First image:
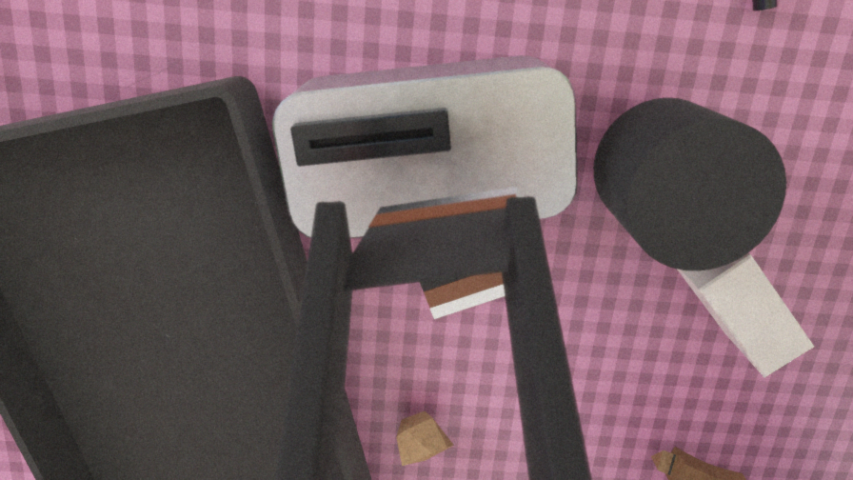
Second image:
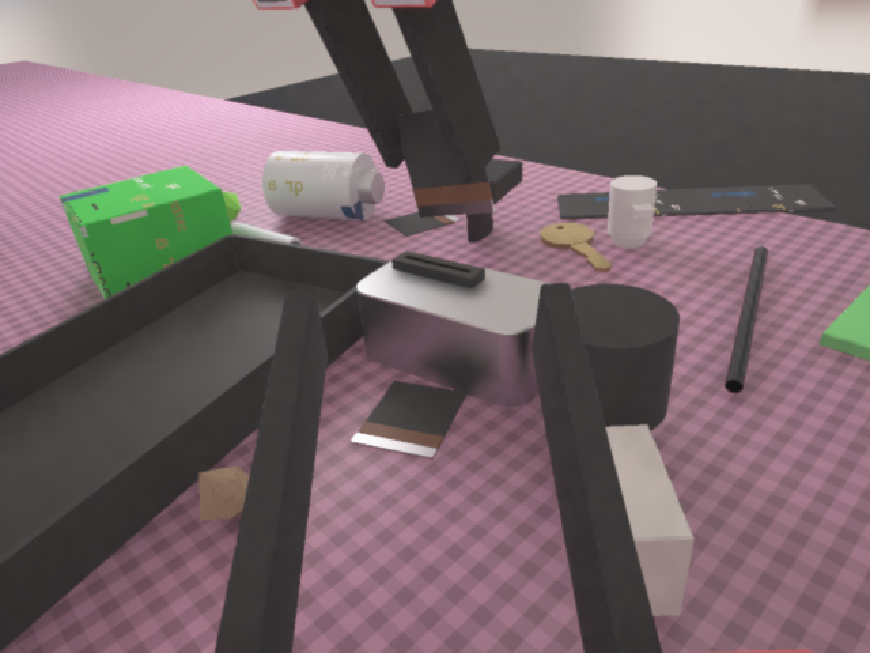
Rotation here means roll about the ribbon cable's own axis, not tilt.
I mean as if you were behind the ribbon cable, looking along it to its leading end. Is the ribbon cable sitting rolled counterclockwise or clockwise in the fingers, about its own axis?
Counterclockwise
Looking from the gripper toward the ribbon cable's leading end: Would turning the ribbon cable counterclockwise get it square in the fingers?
No
